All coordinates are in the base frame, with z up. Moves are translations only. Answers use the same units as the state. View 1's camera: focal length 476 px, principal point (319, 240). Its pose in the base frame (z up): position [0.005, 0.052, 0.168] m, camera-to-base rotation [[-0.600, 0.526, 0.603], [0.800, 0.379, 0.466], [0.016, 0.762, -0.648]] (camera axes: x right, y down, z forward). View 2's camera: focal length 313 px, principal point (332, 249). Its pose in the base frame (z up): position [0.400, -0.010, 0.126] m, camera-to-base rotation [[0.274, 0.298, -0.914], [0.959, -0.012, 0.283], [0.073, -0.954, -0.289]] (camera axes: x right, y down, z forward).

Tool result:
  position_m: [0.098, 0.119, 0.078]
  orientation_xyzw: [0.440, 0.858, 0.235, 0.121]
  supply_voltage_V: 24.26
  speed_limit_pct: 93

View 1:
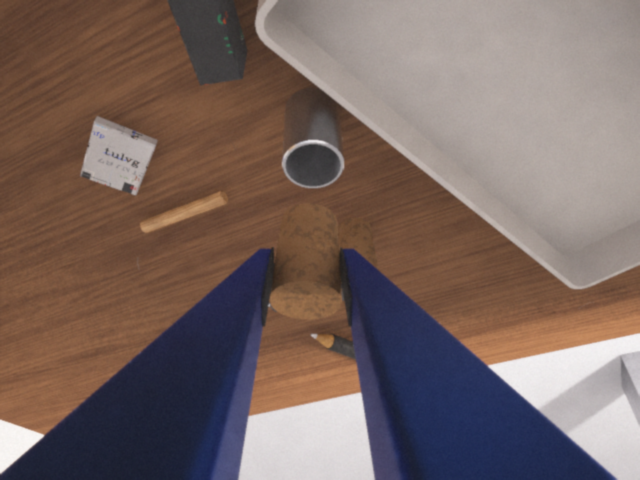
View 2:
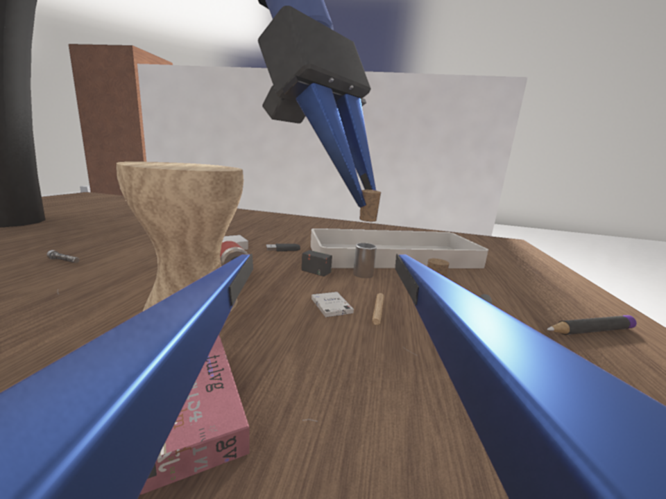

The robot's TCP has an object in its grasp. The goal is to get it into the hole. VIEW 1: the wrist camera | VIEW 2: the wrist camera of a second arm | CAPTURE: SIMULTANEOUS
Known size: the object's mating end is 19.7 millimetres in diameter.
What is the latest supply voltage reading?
24.26 V
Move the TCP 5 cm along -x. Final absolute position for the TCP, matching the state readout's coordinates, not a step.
[0.048, 0.119, 0.078]
